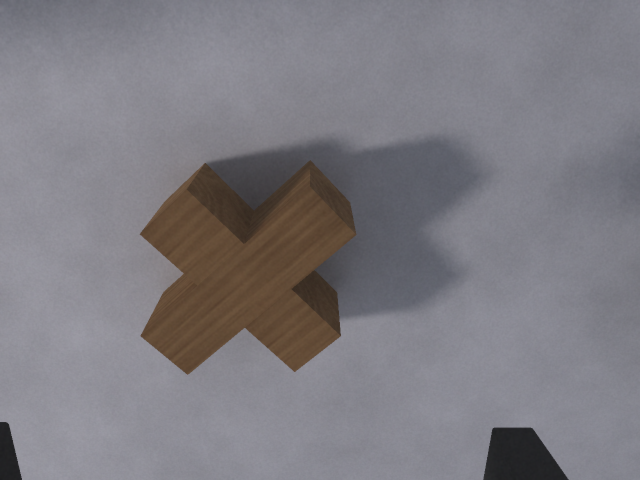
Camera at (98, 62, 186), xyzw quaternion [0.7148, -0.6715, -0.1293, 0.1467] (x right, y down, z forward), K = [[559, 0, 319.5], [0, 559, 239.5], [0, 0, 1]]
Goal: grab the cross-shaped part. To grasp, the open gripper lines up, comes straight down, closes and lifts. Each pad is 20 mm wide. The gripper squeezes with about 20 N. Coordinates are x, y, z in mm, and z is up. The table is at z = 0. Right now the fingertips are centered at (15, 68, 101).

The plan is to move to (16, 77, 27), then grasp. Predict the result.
It's held firmly, and lifts cleanly.
